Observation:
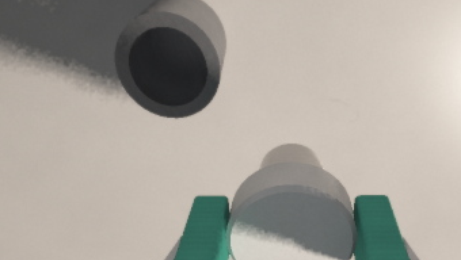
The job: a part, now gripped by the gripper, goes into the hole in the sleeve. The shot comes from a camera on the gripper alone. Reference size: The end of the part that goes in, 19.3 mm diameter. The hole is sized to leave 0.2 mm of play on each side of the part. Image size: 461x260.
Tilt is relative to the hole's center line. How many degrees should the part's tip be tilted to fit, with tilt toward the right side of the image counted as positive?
-4°

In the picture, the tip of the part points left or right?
right

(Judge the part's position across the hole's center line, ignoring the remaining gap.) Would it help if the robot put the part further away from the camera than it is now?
No

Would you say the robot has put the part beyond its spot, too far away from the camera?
Yes

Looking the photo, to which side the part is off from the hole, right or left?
Right

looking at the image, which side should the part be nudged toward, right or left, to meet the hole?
left
